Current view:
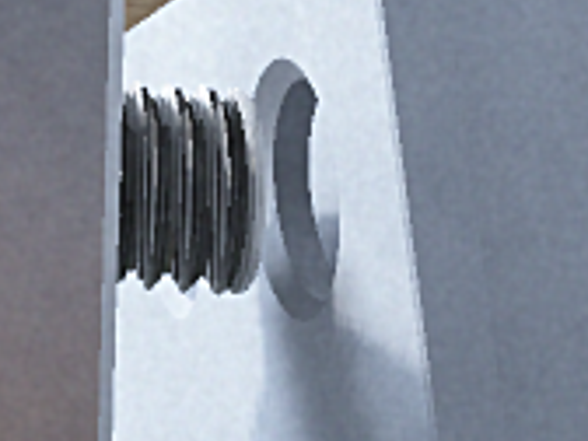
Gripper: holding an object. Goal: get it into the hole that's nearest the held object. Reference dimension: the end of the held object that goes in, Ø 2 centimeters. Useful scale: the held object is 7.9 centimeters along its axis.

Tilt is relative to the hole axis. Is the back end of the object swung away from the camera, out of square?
Yes
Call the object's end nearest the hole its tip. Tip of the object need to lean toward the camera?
No
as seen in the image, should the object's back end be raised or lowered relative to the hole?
it should be lowered.
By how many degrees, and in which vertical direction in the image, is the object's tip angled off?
4.9° down
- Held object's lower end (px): [245, 191]
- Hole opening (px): [289, 187]
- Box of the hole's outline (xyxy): [253, 79, 330, 298]
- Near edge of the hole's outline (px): [329, 187]
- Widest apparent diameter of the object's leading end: 193 px
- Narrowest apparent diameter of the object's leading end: 40 px
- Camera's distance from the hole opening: 16.3 cm
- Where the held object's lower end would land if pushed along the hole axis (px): [286, 190]
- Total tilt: 7.8°
